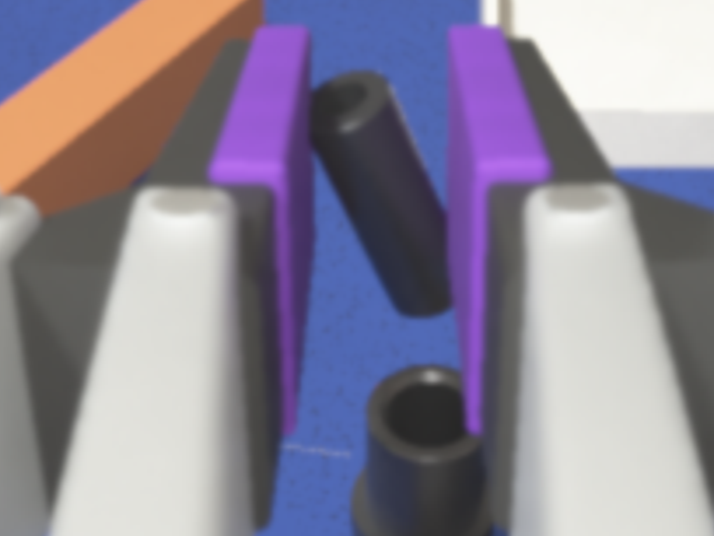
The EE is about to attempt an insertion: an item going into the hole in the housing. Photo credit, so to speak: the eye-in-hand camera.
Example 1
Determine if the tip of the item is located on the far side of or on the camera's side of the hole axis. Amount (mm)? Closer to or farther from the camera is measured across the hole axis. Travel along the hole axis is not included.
0.9 mm to the camera's side

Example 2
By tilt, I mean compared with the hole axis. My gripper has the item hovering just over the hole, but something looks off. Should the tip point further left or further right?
Further left.
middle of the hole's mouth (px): x=430, y=409
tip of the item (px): x=430, y=286
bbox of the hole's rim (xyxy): [386, 377, 473, 443]
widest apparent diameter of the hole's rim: 87 px
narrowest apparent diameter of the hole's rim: 66 px
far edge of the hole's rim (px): x=432, y=377
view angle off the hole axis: 38 deg
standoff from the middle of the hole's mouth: 23.9 mm
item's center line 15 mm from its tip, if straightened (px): x=435, y=187
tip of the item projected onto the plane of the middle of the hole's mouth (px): x=423, y=414
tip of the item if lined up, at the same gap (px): x=438, y=281
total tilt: 20 deg
